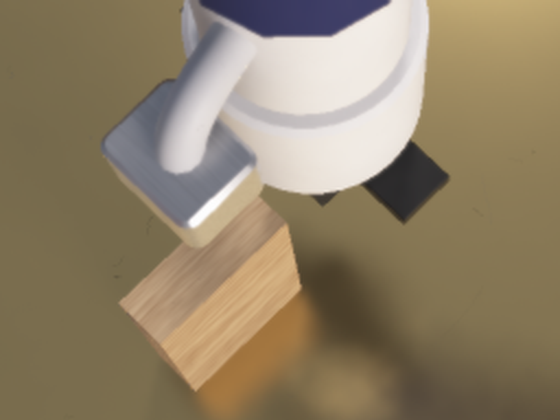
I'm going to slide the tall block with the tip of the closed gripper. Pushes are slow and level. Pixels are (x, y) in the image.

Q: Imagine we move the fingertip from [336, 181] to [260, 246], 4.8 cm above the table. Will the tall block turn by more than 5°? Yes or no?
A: No
